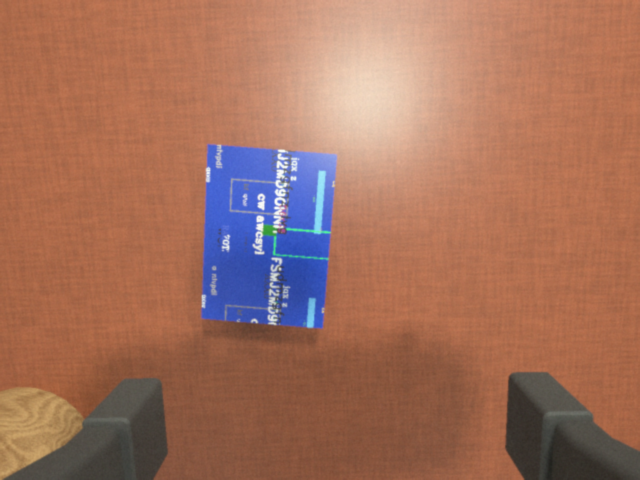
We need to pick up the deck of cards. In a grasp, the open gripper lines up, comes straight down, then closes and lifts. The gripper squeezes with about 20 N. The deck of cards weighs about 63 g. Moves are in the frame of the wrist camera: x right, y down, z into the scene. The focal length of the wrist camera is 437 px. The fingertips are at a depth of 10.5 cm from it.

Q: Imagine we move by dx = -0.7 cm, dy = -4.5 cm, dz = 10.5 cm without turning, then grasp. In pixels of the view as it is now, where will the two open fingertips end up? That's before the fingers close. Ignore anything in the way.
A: [226, 236] and [397, 232]

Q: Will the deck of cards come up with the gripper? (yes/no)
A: no
